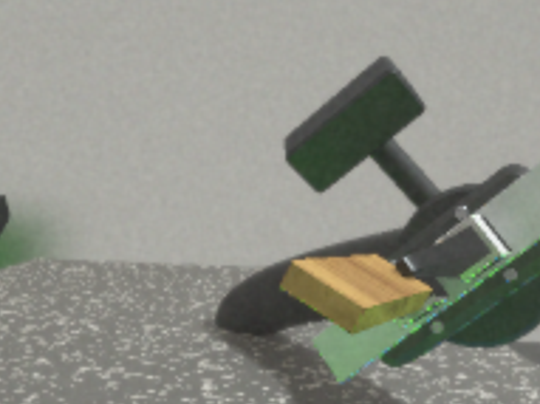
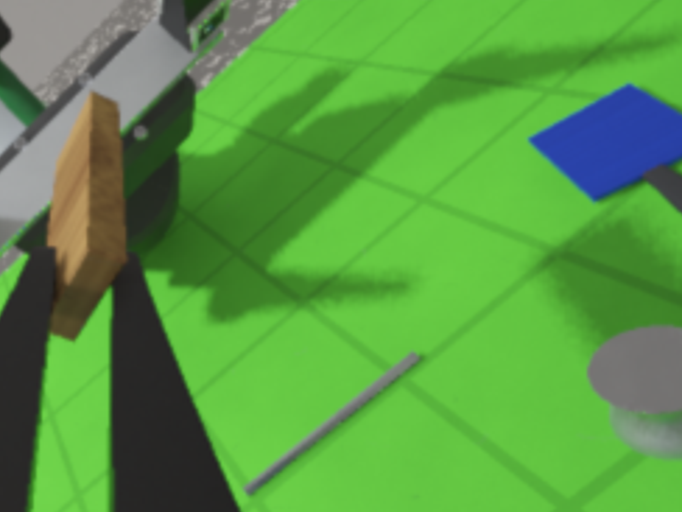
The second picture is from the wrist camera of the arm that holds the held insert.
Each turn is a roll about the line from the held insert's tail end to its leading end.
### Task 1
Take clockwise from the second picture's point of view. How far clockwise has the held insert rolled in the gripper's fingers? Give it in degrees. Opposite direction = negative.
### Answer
+22
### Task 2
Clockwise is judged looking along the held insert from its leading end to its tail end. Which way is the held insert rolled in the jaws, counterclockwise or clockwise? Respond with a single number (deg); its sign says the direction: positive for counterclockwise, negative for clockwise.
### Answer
+22
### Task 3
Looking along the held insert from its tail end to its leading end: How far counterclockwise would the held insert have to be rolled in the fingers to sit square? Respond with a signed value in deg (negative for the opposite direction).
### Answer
+22
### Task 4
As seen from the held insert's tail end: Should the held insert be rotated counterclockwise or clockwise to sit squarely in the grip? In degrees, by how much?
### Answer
Counterclockwise, 22°
